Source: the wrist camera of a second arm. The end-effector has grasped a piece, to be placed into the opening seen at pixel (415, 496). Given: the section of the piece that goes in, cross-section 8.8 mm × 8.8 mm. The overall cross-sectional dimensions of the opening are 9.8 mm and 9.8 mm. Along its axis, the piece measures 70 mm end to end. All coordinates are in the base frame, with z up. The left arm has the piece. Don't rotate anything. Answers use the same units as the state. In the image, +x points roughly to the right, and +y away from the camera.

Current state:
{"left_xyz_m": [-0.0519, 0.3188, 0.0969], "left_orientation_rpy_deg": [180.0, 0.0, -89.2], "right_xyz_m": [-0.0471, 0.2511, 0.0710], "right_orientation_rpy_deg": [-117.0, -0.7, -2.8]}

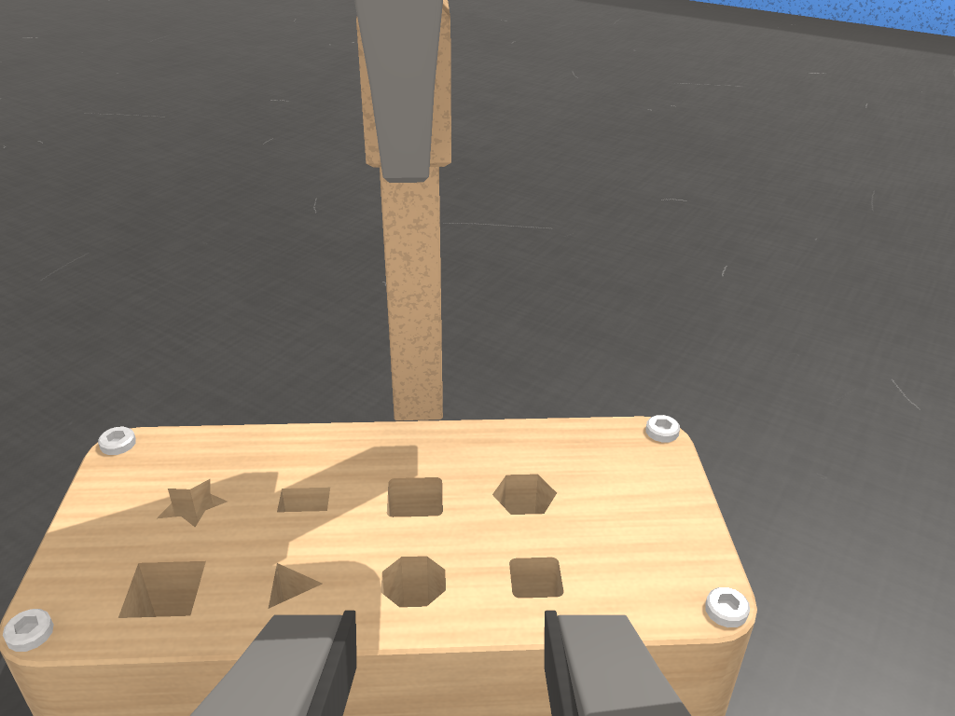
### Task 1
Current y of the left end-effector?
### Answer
0.3188 m

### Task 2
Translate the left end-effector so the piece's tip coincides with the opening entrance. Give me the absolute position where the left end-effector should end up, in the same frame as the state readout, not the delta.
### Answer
[-0.0527, 0.3059, 0.0865]
